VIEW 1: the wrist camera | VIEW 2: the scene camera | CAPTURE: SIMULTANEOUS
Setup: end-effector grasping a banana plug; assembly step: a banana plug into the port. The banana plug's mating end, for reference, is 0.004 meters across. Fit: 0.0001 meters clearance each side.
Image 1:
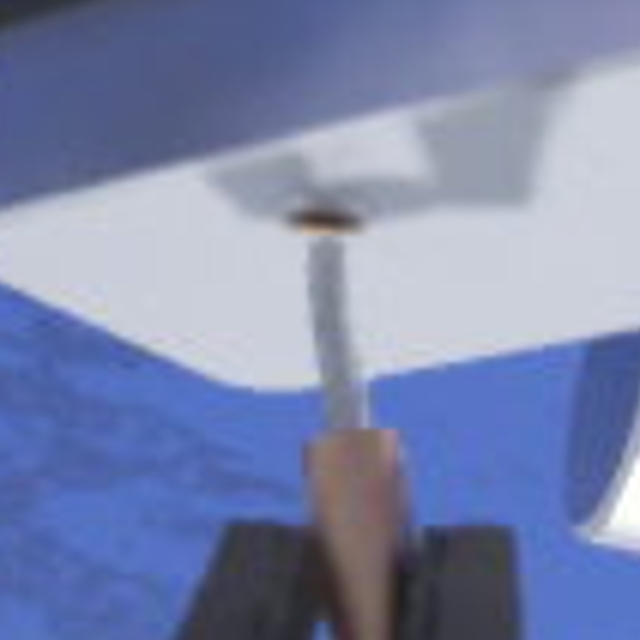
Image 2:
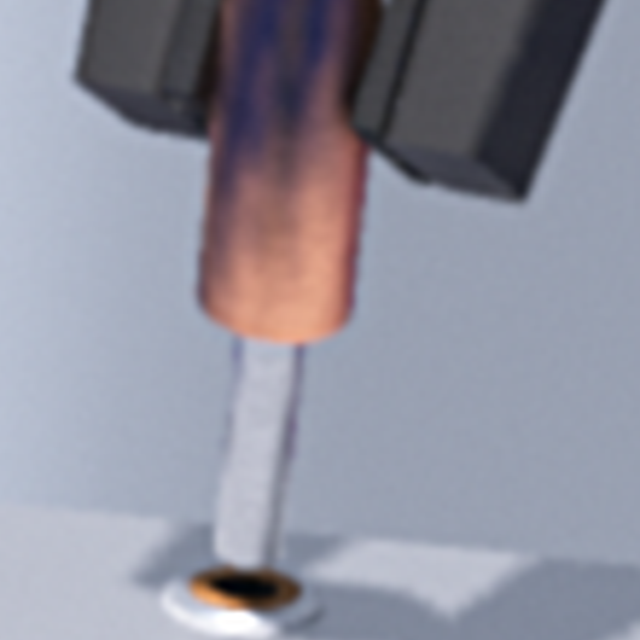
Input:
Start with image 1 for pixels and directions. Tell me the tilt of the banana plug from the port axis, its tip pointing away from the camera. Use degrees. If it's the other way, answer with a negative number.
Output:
-6

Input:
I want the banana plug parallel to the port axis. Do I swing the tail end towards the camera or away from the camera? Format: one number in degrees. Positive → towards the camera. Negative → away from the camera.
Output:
6

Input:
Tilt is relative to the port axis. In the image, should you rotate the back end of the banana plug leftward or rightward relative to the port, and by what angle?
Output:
Leftward, 9°
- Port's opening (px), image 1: [324, 221]
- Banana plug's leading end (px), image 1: [323, 242]
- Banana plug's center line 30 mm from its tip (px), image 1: [369, 574]
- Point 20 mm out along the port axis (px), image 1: [317, 435]
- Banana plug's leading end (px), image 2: [247, 557]
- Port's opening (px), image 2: [245, 588]
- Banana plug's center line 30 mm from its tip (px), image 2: [293, 119]
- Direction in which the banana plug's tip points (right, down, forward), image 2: [-0.20, 0.78, 0.59]
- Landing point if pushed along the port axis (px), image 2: [246, 588]
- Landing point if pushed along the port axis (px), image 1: [324, 221]

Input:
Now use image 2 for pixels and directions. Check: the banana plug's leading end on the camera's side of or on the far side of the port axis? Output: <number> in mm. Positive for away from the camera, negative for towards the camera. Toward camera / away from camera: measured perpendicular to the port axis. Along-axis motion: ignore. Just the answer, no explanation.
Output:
0.0

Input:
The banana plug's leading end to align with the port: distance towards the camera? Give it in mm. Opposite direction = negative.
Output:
0.0
